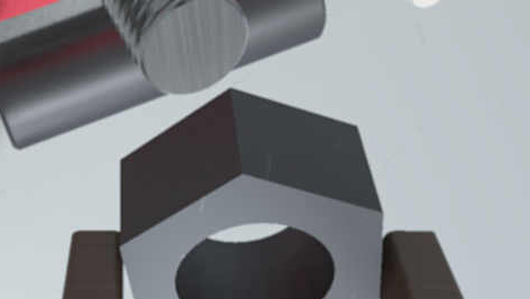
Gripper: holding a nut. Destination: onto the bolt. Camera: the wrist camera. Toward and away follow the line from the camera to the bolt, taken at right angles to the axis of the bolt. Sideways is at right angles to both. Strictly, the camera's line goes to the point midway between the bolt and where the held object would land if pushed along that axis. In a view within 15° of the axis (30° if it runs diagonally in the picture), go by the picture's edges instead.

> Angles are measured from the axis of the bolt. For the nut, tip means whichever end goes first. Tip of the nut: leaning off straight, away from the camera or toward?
Away
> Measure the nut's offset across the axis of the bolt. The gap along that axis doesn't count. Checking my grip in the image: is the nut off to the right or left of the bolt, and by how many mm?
Left, 6.8 mm
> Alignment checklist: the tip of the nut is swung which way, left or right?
right
